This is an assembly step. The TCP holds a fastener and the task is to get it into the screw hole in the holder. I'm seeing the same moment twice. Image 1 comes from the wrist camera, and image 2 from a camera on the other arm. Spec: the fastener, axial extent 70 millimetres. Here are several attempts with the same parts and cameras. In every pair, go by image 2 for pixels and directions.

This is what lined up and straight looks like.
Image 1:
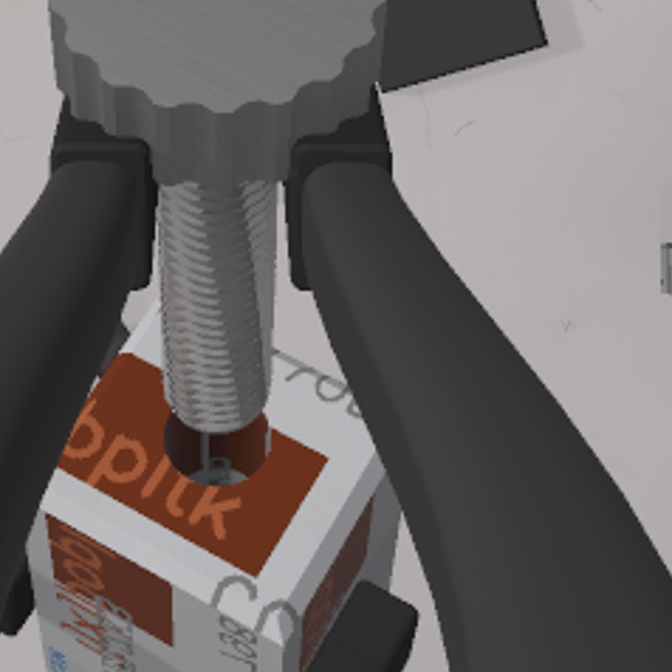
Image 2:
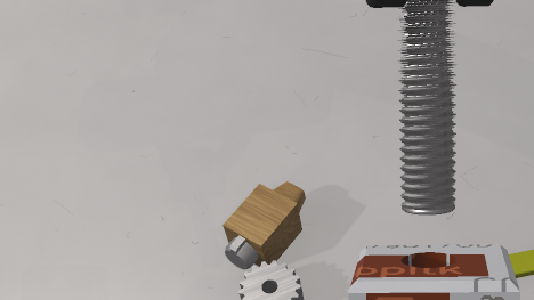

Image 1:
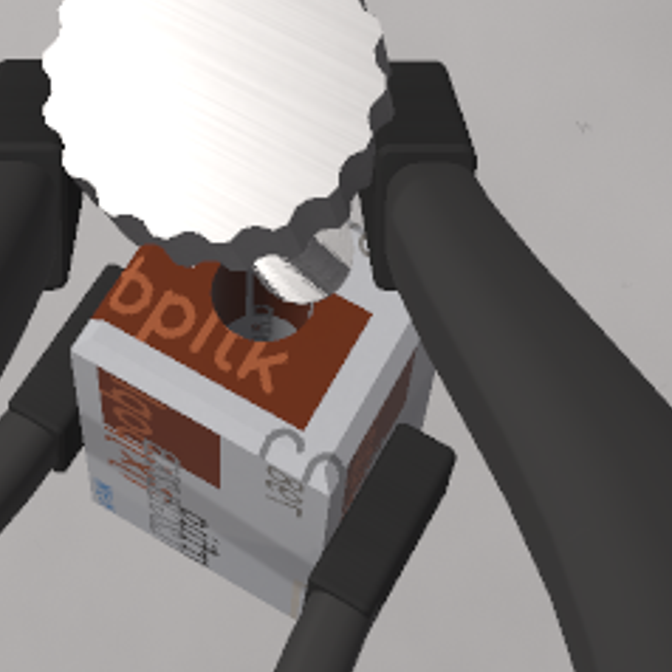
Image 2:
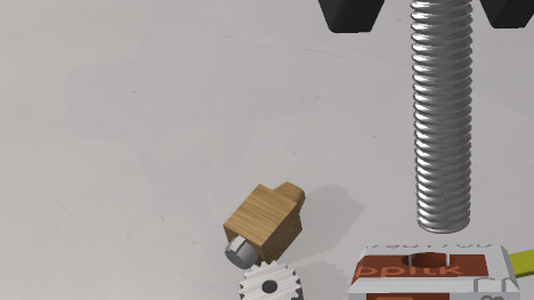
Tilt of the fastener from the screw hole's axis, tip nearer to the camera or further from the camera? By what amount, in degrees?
16° further
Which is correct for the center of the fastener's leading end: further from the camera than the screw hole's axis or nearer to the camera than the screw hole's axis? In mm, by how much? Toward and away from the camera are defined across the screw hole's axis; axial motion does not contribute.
3 mm further
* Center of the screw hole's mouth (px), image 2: [428, 259]

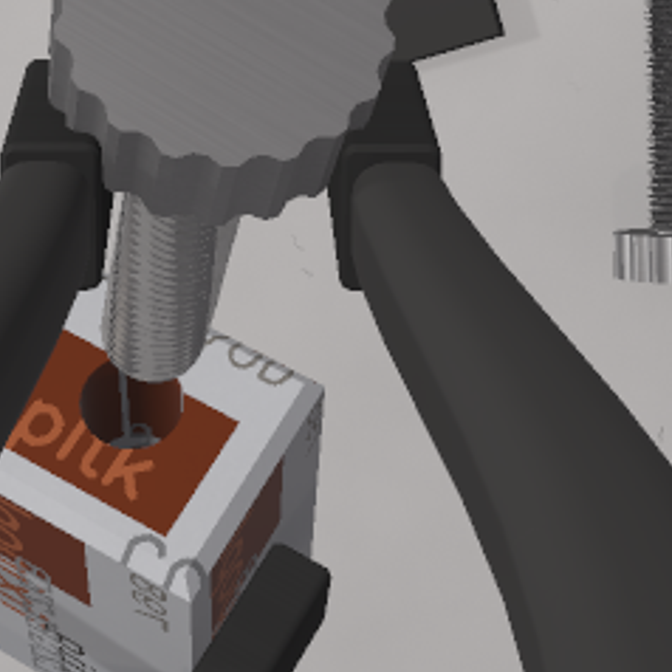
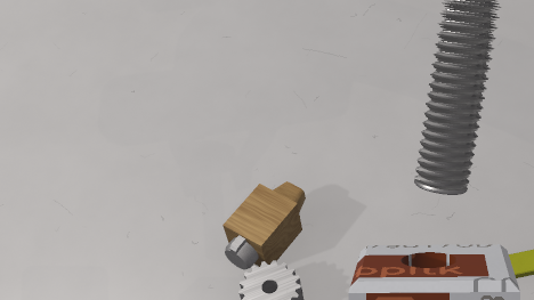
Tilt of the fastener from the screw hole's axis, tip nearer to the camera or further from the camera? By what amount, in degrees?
4° further
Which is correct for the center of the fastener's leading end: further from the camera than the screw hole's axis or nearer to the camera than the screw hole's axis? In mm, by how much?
1 mm further
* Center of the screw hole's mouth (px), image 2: [428, 259]

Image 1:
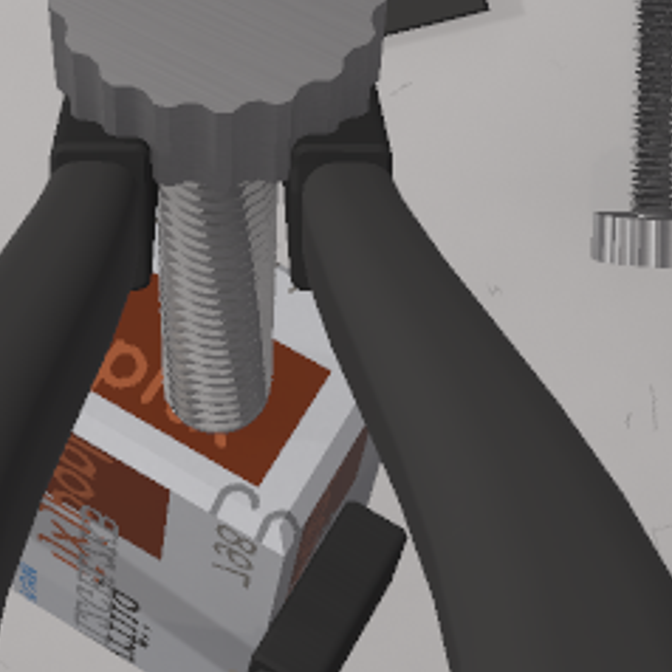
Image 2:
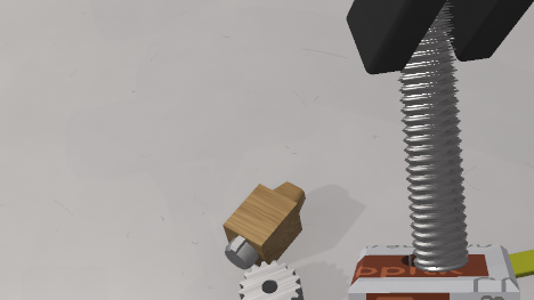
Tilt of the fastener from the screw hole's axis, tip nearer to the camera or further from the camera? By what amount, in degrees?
2° further
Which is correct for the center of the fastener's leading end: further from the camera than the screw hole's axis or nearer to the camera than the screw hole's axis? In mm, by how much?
5 mm nearer
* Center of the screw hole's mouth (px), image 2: [428, 259]
